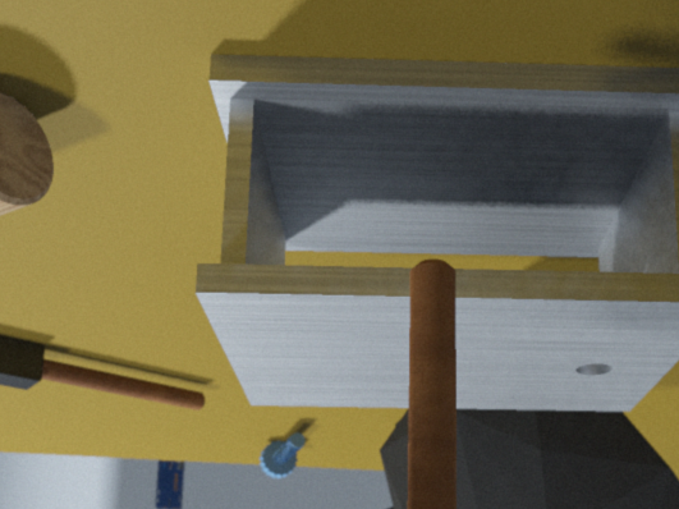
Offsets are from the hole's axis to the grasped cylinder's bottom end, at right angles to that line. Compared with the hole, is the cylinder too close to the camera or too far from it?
Too close

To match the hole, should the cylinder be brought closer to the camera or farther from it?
Farther

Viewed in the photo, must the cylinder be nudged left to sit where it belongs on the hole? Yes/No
No

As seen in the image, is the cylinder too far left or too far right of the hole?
Too far left
